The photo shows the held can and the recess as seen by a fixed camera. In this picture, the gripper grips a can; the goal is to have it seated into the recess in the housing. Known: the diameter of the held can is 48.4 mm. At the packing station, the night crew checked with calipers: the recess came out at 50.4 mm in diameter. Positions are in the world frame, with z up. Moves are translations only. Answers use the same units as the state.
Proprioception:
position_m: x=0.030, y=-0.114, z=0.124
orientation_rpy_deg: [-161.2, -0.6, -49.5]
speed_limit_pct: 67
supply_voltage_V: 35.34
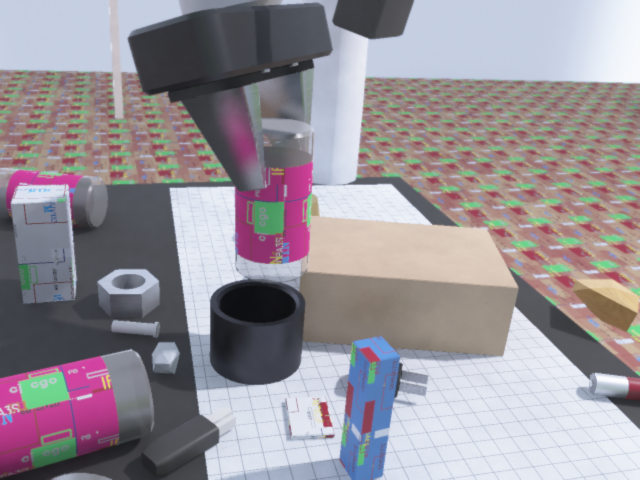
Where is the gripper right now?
x=0.030, y=-0.114, z=0.124

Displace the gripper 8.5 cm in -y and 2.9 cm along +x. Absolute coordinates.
x=0.059, y=-0.199, z=0.124
